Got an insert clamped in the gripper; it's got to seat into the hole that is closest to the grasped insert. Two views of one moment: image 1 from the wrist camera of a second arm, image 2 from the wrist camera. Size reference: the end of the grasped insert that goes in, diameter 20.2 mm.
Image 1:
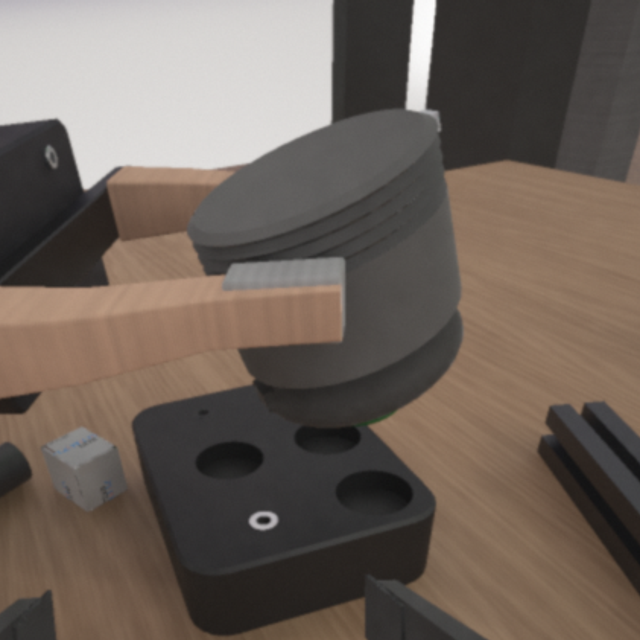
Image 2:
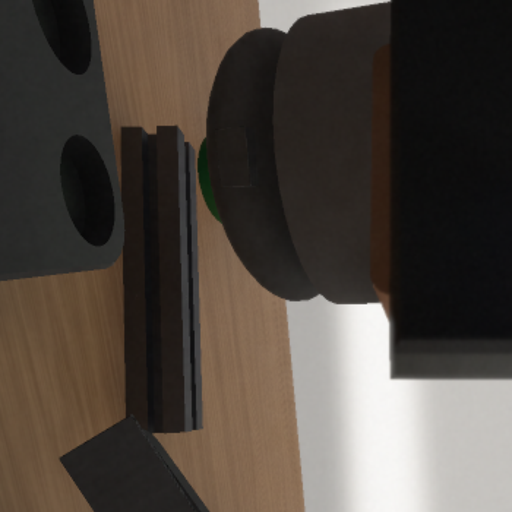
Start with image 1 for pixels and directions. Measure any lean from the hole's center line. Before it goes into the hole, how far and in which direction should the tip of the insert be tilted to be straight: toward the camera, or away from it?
8° toward the camera
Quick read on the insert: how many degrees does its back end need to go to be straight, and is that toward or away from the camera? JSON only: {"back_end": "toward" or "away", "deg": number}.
{"back_end": "away", "deg": 8}
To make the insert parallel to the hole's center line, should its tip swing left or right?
Left
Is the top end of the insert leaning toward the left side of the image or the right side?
Left side
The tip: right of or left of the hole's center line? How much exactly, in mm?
Left, 2.9 mm
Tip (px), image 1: (369, 402)
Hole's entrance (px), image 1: (373, 491)
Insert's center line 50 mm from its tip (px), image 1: (315, 215)
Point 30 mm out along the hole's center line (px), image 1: (380, 400)
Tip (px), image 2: (224, 180)
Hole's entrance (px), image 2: (90, 192)
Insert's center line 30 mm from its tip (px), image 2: (358, 168)
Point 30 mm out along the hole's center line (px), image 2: (231, 187)
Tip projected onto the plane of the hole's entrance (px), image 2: (83, 184)
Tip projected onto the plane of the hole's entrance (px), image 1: (364, 491)
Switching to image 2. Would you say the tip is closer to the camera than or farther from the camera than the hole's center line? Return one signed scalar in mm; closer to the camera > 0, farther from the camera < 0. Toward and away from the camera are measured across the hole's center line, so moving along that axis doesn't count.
2.5
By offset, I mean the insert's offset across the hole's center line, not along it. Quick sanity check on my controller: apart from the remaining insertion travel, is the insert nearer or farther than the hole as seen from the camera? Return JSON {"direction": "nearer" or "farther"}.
{"direction": "nearer"}
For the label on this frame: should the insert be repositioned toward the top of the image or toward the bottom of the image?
Bottom
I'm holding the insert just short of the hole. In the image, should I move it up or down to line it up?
down
